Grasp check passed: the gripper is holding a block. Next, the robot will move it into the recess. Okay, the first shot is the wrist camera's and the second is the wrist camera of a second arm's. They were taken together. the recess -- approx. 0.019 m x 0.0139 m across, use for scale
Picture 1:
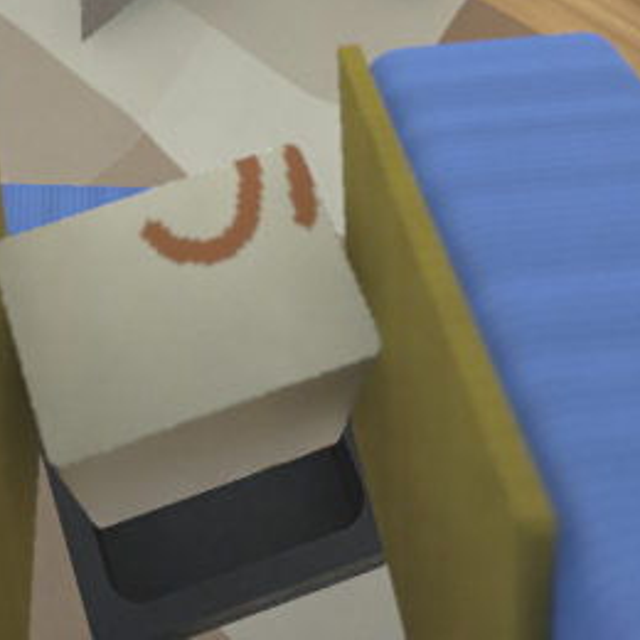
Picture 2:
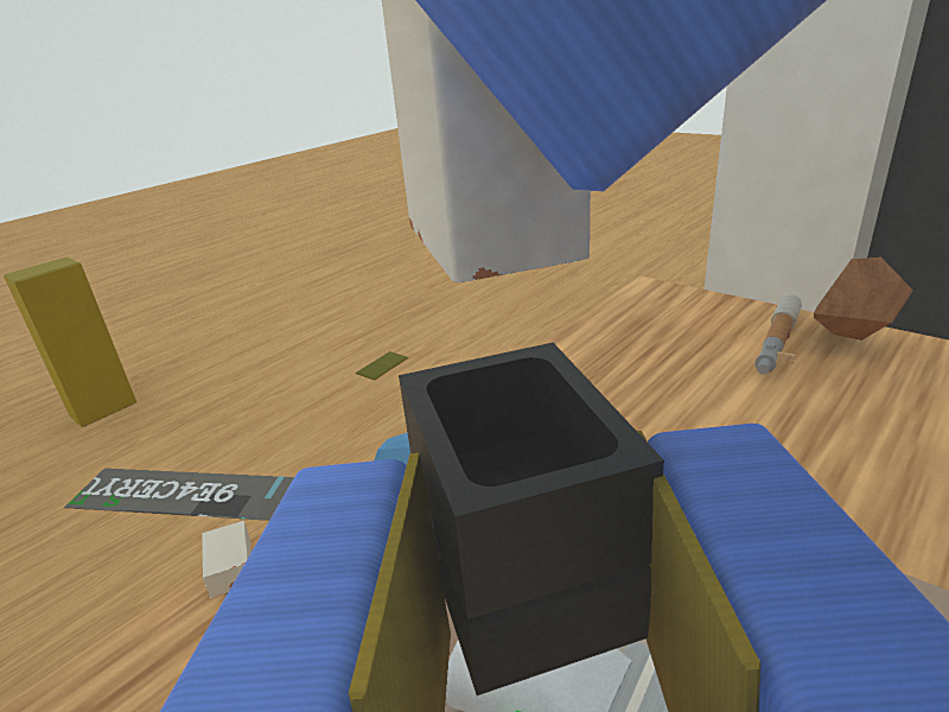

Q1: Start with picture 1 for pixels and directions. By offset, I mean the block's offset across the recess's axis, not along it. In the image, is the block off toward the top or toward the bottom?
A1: Top
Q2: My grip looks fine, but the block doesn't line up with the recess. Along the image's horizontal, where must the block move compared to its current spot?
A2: To the right of it.
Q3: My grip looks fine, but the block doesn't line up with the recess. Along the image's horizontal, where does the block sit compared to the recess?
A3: To the left of it.
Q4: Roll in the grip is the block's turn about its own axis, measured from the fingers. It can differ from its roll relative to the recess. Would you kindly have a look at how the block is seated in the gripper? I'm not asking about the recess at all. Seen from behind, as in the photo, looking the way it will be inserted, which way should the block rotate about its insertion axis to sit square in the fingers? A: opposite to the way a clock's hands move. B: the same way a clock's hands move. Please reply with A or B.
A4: B
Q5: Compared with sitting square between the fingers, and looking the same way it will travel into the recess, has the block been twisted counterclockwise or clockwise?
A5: counterclockwise
